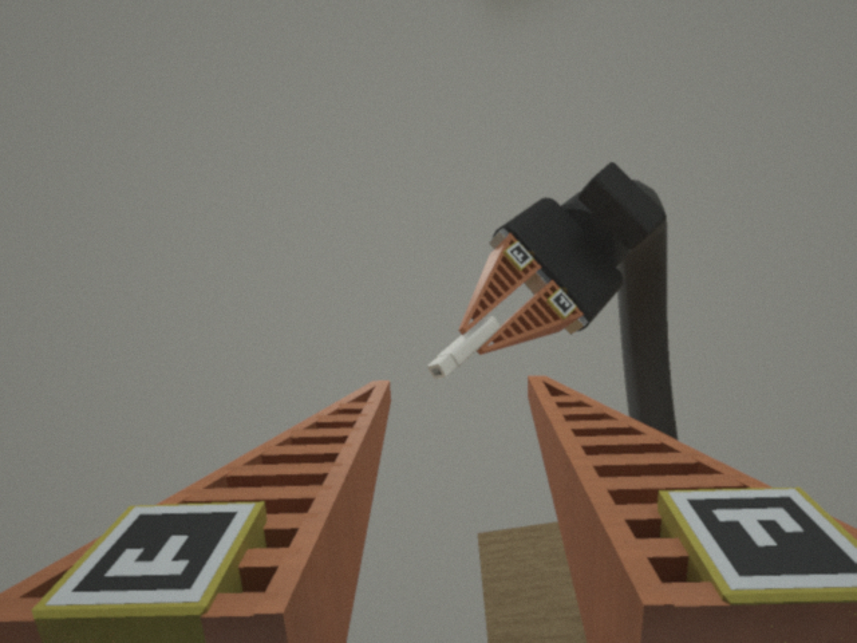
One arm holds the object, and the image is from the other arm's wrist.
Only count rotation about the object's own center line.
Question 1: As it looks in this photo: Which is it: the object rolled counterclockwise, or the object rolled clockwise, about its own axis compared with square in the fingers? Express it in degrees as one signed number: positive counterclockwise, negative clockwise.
-18
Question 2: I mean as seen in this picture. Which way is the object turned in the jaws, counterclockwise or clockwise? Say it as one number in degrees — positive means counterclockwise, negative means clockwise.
-18
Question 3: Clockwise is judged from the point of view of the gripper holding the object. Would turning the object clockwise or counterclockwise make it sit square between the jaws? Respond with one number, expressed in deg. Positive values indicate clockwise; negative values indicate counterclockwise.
18
